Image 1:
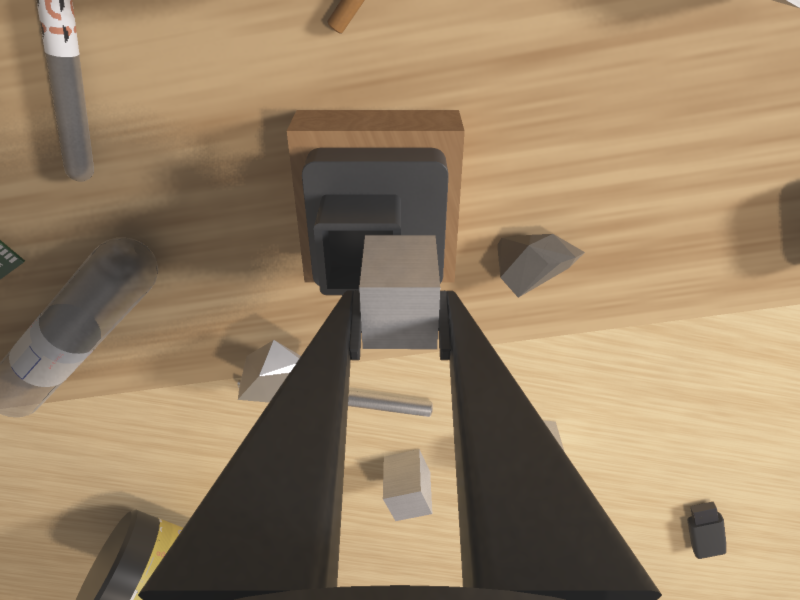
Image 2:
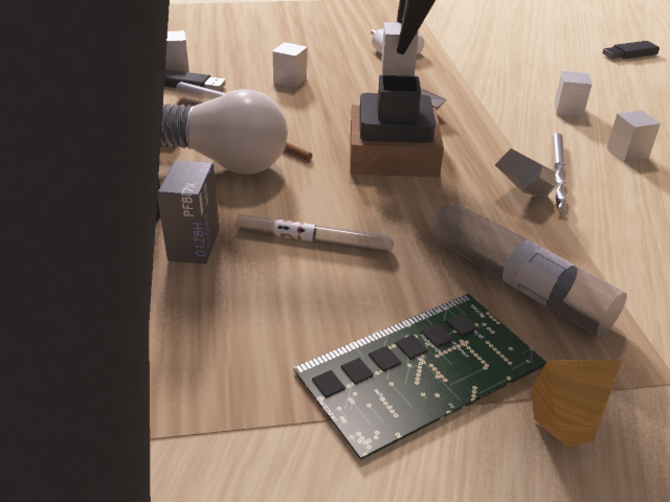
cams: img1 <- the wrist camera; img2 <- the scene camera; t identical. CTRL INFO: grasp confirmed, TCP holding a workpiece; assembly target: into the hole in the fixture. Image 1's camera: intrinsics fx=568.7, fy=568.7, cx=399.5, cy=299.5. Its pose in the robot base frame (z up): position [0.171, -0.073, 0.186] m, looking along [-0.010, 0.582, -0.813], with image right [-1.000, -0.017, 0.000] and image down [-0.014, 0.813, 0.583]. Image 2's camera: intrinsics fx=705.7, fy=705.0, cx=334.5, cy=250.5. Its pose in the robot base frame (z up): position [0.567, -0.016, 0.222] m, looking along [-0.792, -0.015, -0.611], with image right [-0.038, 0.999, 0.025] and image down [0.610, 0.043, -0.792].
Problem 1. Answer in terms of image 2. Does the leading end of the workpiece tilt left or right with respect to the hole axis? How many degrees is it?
0 degrees
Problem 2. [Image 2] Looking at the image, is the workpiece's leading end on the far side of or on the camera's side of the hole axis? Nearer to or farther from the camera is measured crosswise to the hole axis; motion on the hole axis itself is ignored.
far side
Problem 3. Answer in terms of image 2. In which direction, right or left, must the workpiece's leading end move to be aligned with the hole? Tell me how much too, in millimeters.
right, 2 mm
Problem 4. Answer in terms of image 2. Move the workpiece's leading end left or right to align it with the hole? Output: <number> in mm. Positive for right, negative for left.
2
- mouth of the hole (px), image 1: [358, 260]
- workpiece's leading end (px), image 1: [400, 265]
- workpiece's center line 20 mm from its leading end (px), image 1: [399, 308]
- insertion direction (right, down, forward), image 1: [0.00, -0.58, 0.81]
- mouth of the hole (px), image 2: [399, 83]
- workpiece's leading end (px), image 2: [397, 69]
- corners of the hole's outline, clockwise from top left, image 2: [382, 76], [415, 77], [417, 91], [383, 90]
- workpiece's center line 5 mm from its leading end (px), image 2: [398, 61]
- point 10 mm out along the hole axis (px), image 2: [401, 67]
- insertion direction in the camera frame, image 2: [-0.03, 0.79, 0.61]
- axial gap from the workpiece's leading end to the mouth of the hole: 4 mm
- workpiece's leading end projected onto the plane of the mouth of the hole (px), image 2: [397, 75]
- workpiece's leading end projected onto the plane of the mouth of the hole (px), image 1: [400, 257]
